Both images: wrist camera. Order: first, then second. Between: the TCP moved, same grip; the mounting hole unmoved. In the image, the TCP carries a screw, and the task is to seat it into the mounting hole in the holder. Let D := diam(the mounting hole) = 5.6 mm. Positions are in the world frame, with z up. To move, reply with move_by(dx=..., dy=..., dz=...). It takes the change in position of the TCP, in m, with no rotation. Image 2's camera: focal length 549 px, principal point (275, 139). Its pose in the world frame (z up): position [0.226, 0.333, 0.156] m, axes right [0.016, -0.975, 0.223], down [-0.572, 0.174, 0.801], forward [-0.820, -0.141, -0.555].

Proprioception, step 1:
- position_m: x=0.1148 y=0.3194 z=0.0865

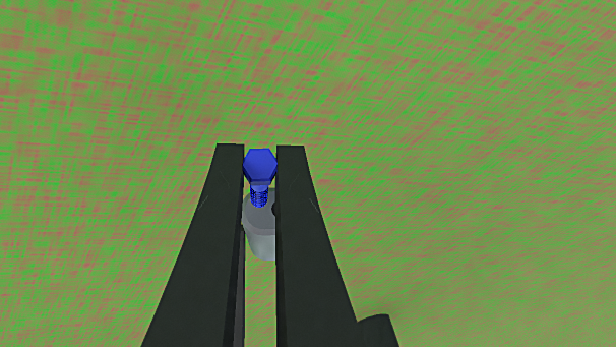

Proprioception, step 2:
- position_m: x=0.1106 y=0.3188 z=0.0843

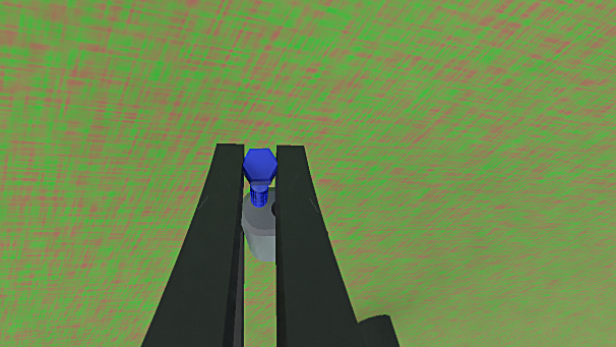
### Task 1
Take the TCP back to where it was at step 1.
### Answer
move_by(dx=0.0042, dy=0.0006, dz=0.0022)
